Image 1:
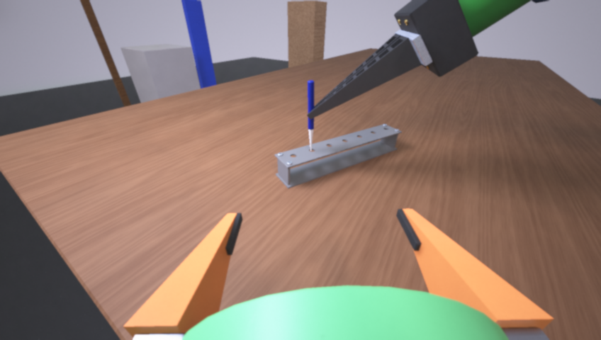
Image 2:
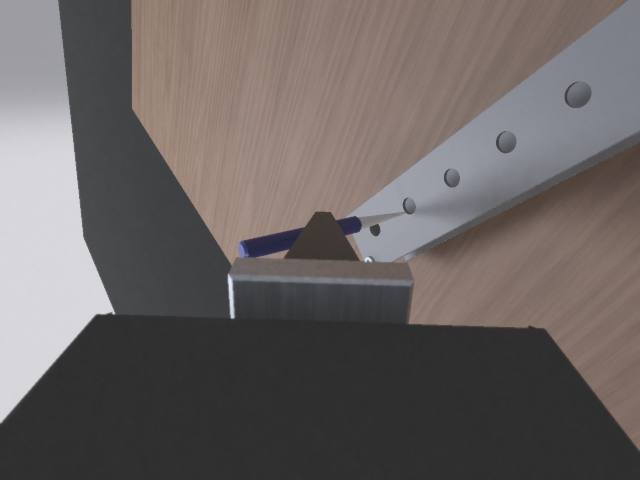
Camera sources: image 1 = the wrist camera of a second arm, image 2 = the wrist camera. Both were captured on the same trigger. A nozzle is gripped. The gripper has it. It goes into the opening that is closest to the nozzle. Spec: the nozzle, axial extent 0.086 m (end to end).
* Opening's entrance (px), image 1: (312, 150)
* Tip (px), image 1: (311, 150)
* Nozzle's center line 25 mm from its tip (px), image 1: (311, 132)
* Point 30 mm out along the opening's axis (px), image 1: (313, 128)
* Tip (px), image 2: (405, 212)
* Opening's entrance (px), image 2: (409, 206)
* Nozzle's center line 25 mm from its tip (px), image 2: (365, 222)
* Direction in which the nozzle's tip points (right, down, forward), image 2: [0.81, -0.20, 0.55]
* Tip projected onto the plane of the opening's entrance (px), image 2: (406, 212)
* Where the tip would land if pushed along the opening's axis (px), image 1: (311, 151)

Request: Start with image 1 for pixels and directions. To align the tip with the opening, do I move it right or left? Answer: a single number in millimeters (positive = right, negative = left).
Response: 1

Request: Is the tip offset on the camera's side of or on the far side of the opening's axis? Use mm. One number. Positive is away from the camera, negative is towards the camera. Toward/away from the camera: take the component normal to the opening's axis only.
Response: -3

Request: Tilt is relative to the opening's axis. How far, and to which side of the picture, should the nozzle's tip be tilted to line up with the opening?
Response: 2° to the left

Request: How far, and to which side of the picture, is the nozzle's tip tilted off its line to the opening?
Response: 2° to the right

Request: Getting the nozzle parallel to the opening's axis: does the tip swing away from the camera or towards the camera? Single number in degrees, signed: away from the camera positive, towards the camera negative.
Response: 1
